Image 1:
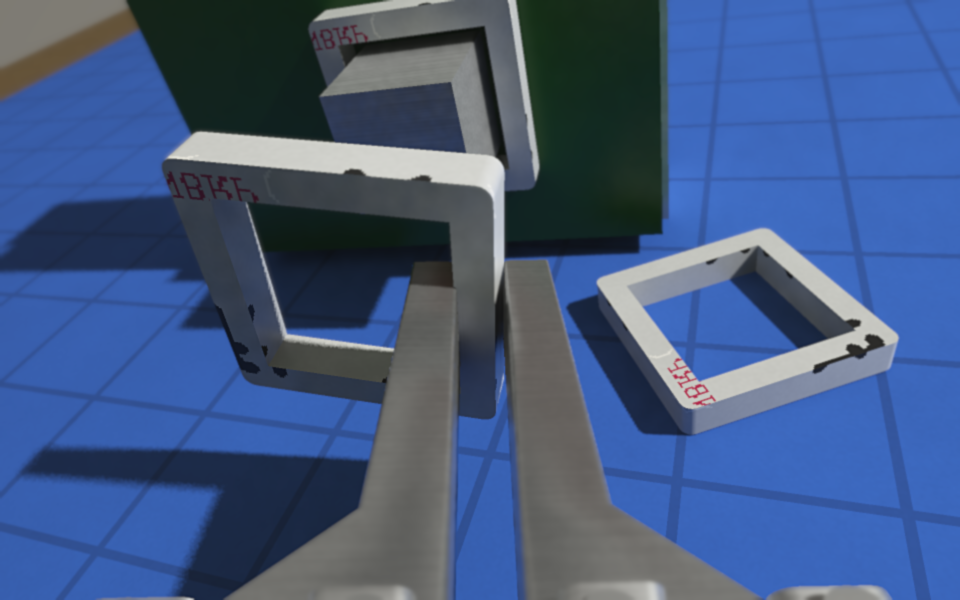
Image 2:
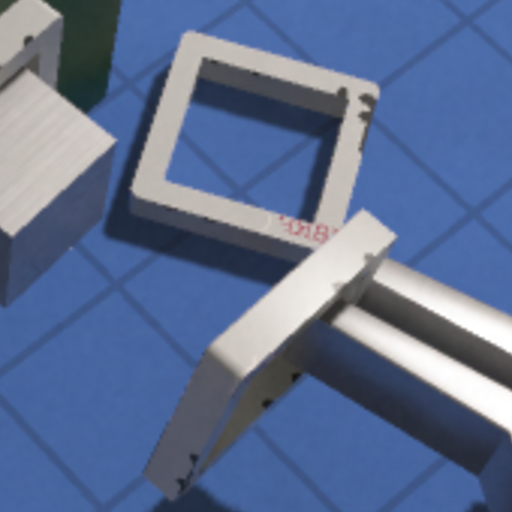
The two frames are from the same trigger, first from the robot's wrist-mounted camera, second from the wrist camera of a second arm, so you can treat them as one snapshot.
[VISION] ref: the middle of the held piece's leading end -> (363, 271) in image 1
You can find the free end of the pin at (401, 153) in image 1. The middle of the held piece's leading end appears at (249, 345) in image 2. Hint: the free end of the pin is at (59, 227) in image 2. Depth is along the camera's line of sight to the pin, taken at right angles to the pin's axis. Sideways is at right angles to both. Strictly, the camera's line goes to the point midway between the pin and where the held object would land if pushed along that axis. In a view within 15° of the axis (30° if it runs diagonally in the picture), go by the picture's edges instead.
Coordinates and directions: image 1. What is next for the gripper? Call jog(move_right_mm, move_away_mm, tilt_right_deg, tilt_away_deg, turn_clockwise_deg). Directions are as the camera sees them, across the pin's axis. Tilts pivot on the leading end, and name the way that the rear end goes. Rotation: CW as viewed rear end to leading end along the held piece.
jog(-3.3, 3.0, 0, -2, -10)
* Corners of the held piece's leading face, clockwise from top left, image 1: (187, 129), (504, 155), (504, 386), (265, 352)
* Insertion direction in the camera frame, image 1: [0.19, -0.64, 0.75]
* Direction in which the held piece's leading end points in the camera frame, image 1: [0.20, -0.65, 0.73]
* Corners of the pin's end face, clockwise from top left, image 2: (12, 236), (116, 140), (102, 218), (5, 309)
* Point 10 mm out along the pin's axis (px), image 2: (110, 269)
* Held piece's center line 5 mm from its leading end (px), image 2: (275, 367)
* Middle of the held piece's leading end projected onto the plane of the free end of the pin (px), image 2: (80, 207)
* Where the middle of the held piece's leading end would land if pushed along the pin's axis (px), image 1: (427, 150)
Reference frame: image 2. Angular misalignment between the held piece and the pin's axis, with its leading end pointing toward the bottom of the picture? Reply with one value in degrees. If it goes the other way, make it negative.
-1
